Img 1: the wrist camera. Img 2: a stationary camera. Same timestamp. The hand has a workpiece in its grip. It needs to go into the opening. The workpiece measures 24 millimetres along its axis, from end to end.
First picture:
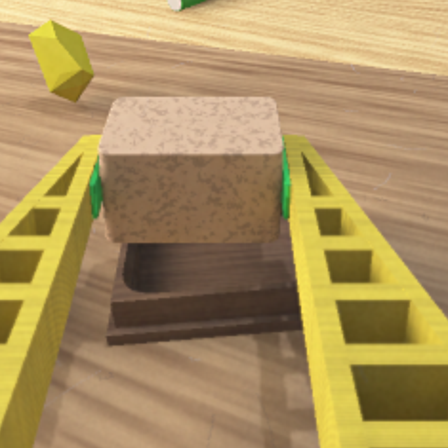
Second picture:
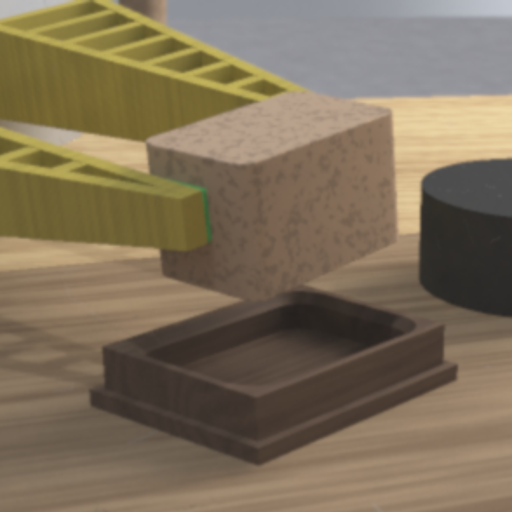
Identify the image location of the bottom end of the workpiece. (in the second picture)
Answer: [283, 256]
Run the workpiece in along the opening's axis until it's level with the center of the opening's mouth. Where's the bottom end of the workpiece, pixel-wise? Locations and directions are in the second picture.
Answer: [284, 323]
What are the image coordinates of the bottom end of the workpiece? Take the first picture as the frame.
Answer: [194, 207]
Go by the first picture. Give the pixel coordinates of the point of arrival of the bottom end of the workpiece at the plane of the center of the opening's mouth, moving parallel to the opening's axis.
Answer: [200, 248]
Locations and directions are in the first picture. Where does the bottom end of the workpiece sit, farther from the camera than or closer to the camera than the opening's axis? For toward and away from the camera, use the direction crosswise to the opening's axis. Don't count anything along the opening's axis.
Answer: Closer
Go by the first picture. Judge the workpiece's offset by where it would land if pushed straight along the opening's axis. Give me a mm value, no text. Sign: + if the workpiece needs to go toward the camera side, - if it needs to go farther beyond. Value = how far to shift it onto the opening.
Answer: -3
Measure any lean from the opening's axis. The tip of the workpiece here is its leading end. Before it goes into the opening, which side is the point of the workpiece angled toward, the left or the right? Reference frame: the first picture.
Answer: It's angled toward the left.
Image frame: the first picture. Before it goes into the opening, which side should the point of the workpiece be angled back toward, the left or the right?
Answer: It should be angled back toward the right.
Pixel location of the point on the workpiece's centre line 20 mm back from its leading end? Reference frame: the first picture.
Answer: [193, 138]
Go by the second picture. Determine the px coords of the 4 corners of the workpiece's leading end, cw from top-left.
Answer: [155, 274], [305, 214], [405, 238], [257, 304]
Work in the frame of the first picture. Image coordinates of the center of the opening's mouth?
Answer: [221, 237]
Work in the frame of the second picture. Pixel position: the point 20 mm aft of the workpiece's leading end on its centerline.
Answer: [273, 148]
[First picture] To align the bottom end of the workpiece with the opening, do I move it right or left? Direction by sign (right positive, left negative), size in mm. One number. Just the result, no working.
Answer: +6
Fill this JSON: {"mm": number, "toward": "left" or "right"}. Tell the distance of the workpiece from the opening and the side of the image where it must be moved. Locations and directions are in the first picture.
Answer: {"mm": 6, "toward": "right"}
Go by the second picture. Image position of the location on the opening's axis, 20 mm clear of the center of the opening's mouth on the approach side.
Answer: [276, 228]
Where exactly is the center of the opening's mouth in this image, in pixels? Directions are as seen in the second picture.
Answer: [278, 334]
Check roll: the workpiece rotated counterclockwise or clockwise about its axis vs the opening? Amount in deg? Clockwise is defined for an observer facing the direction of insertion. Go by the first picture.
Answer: Clockwise, 1 degree
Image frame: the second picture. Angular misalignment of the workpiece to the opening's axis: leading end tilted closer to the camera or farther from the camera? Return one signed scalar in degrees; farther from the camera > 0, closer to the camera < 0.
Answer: +3
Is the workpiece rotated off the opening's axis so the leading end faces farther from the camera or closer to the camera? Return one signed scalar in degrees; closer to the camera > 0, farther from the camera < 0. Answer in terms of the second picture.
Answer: -3
